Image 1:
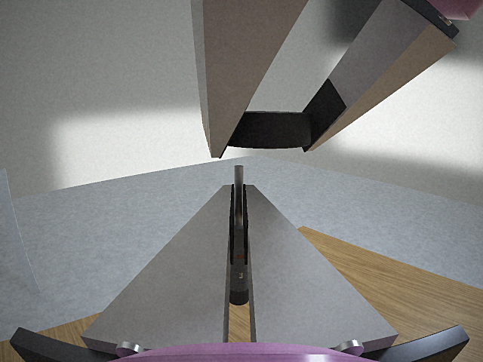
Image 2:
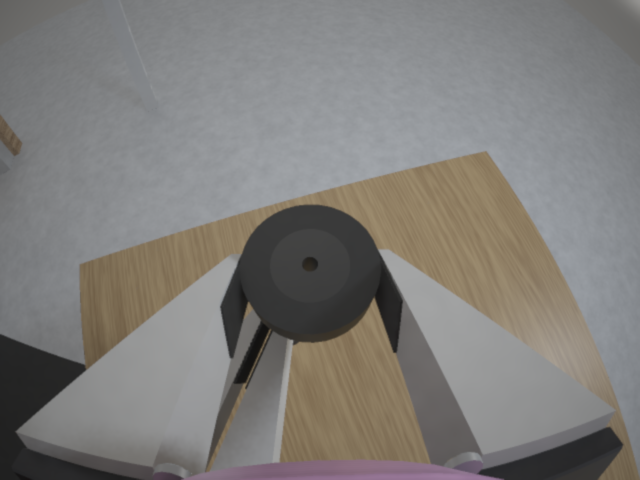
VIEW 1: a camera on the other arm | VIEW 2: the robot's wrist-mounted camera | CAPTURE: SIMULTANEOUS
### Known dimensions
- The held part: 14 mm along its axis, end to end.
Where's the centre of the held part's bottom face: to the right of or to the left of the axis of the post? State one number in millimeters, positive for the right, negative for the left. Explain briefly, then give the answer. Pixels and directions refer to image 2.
Bottom at (310, 280), post at (277, 293)
Gap along the axis ≈ 10.8 mm
Pushed straight on, it lands at (311, 290)
Its miss has a component of 34.1 px to the right
Scale that way ≈ 2.59 px/mm
Offset = 34.1 / 2.59 = 13.2 mm
So: 13.2

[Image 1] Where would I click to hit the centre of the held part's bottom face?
(262, 141)

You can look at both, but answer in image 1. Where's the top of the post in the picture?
(238, 166)

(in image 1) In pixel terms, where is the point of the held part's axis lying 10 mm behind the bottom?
(263, 120)

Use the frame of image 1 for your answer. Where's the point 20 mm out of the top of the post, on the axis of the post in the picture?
(239, 123)

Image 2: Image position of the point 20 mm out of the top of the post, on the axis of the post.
(271, 274)

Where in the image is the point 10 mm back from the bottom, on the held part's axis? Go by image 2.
(310, 269)

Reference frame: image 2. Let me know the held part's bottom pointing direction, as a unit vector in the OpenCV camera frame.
[-0.01, 0.46, 0.89]

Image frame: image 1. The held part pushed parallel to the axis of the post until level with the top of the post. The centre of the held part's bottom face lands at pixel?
(262, 163)

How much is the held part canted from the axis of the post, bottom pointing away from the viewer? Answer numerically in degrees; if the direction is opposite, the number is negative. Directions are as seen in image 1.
0
